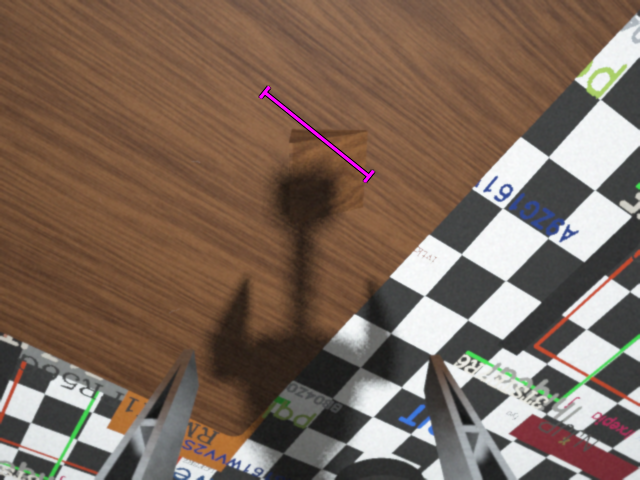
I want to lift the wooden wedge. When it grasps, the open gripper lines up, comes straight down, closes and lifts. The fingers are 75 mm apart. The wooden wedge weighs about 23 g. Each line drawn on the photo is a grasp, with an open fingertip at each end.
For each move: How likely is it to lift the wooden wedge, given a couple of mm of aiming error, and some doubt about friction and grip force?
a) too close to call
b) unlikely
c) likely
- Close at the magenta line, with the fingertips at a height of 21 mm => b
